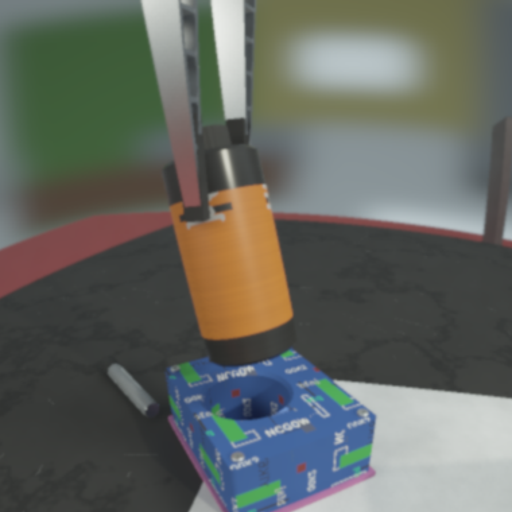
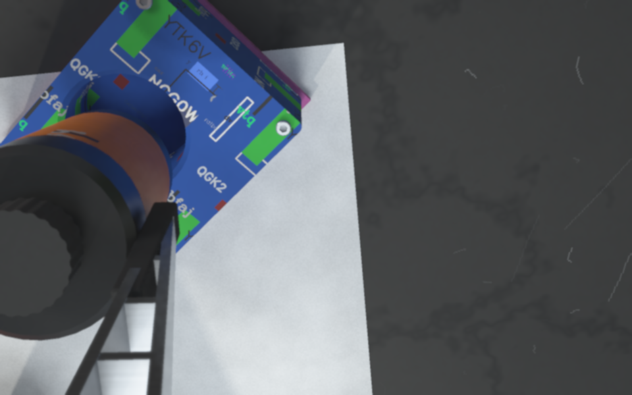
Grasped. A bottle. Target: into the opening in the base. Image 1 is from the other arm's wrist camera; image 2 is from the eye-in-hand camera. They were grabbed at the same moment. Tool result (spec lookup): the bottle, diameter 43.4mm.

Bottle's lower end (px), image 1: (253, 351)
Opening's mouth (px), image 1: (246, 393)
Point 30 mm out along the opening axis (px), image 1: (242, 339)
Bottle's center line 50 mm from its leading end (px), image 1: (229, 248)
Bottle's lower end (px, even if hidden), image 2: (108, 173)
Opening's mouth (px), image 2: (124, 134)
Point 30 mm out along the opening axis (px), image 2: (104, 164)
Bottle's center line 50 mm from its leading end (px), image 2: (76, 204)
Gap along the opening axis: 25 mm
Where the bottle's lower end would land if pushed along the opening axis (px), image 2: (124, 147)
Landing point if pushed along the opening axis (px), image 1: (255, 395)

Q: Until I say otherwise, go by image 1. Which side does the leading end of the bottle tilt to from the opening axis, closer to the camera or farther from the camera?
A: Closer

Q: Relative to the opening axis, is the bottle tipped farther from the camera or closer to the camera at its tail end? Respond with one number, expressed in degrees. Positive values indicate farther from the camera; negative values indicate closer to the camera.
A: +9

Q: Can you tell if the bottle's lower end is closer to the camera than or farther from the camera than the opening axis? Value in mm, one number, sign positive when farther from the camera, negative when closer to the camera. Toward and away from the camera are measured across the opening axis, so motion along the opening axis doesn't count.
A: -2

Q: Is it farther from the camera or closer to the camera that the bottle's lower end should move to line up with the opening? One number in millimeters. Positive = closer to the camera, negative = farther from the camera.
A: -2

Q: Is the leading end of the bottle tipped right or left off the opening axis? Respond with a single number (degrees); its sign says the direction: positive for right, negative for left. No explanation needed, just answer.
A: +10

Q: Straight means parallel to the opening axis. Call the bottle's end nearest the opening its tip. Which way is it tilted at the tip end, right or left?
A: right
